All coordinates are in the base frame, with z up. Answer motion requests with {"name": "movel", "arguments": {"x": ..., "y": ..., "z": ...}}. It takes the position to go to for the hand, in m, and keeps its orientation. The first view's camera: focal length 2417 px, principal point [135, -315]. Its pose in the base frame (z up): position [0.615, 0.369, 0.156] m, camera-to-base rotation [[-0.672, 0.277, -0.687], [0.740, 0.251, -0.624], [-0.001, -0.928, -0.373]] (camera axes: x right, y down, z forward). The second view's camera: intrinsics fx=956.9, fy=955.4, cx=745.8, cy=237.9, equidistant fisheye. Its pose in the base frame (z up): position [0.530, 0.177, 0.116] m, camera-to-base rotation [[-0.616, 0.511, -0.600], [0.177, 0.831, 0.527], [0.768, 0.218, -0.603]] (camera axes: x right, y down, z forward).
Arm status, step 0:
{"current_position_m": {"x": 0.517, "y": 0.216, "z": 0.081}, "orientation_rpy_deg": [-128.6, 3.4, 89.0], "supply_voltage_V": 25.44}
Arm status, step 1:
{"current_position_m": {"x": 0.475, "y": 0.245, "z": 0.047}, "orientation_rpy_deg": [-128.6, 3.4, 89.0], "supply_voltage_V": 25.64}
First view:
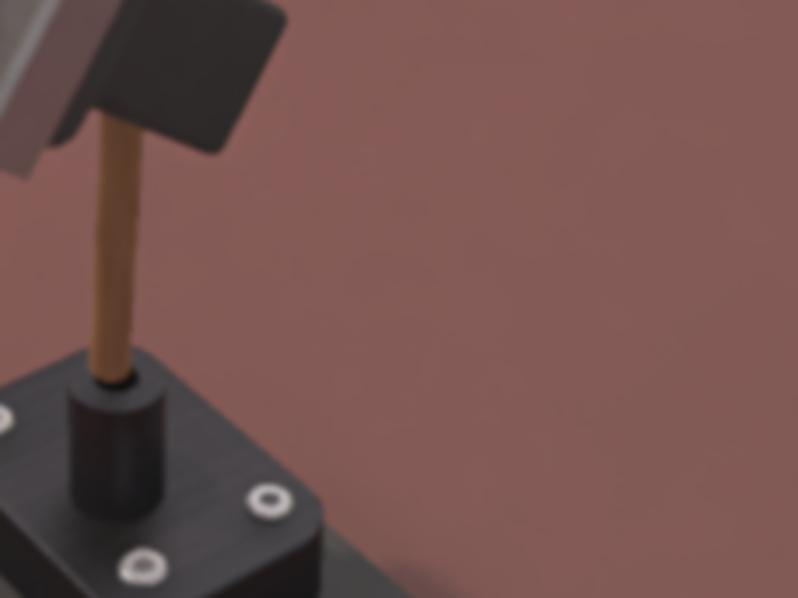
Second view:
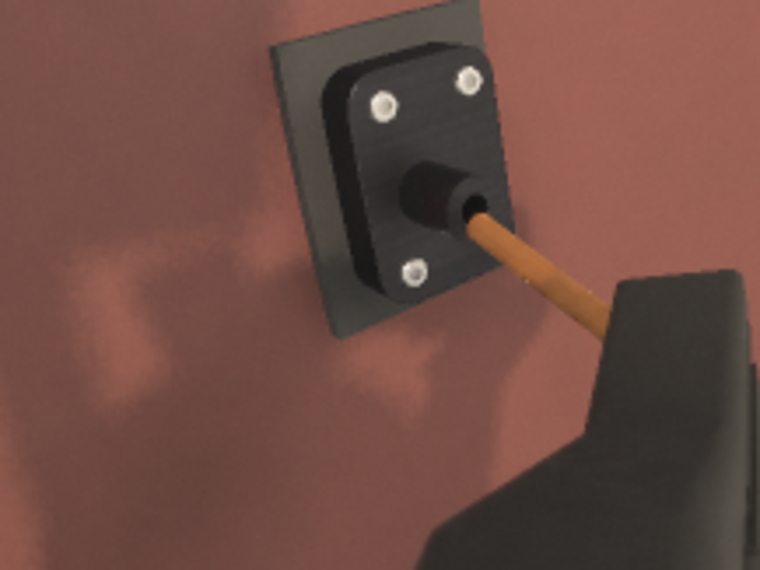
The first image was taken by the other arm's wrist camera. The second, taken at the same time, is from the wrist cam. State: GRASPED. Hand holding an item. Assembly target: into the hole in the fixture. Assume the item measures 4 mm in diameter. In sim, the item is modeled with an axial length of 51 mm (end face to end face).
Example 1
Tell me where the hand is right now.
{"x": 0.475, "y": 0.245, "z": 0.047}
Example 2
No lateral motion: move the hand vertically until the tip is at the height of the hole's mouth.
{"name": "movel", "arguments": {"x": 0.475, "y": 0.245, "z": 0.044}}
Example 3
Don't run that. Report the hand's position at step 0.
{"x": 0.517, "y": 0.216, "z": 0.081}
